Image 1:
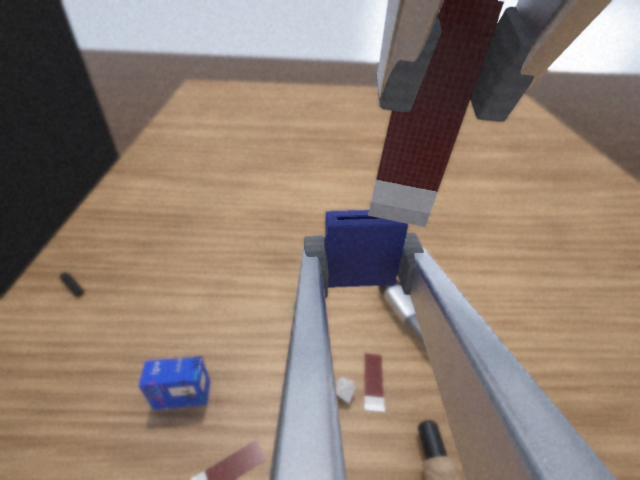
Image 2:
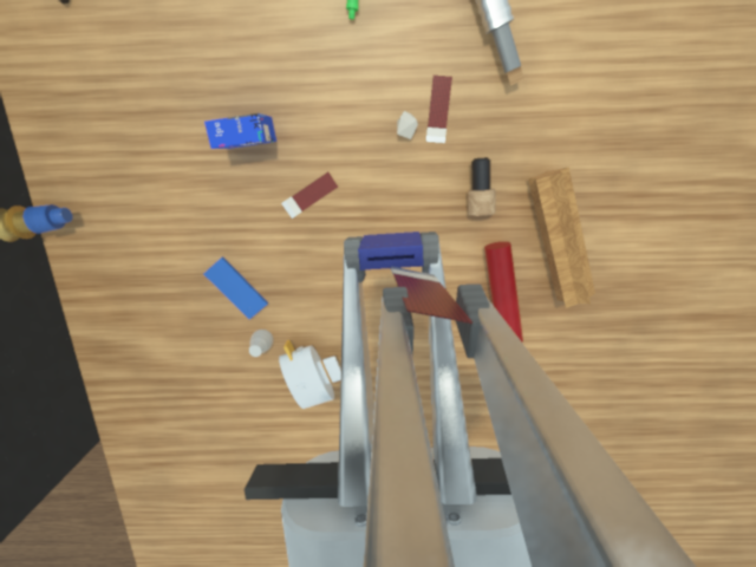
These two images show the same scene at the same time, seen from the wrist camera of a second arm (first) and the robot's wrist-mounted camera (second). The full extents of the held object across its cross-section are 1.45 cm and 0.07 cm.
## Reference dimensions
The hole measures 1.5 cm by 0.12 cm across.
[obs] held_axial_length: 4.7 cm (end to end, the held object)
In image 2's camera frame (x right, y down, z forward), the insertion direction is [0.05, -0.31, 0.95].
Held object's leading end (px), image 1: (396, 220)
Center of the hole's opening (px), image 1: (366, 216)
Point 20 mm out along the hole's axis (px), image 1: (374, 146)
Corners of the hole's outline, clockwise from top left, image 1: (337, 216), (393, 214), (394, 217), (338, 219)
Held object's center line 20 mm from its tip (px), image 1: (418, 144)
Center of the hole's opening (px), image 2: (390, 258)
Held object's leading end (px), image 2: (412, 271)
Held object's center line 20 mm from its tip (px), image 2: (421, 286)
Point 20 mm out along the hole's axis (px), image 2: (389, 276)
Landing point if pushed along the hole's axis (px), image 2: (412, 269)
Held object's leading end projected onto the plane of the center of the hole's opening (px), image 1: (395, 226)

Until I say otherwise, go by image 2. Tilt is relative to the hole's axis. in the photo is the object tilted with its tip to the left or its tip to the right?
left

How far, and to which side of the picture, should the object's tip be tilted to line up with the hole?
6° to the right

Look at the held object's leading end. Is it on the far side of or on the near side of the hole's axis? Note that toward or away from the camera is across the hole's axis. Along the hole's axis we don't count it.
Far side

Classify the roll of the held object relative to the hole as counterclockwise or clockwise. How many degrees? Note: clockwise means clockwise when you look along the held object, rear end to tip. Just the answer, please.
16 deg clockwise

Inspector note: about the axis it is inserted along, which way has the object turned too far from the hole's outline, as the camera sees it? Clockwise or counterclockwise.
clockwise

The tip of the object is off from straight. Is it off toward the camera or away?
away

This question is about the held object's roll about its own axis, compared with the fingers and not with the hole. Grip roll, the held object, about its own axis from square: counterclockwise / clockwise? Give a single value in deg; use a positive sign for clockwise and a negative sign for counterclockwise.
14

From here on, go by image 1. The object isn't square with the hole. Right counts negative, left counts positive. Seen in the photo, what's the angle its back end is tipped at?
-4°

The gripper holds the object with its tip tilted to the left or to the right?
The tip is tilted to the left.
